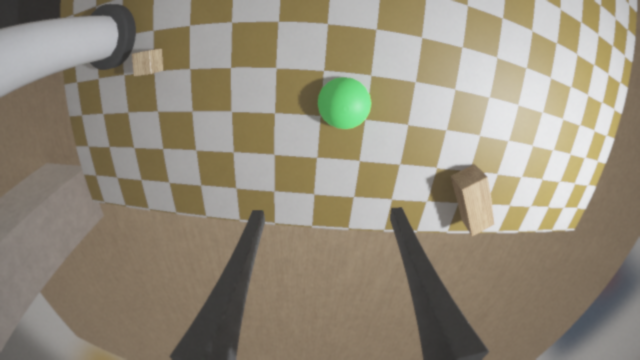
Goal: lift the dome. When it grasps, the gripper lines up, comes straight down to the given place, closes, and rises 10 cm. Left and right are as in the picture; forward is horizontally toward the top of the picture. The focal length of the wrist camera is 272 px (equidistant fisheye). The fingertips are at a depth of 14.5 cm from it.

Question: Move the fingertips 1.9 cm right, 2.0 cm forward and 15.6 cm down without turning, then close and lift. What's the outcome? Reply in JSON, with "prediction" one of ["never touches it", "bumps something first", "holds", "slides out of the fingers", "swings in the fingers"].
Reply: {"prediction": "never touches it"}
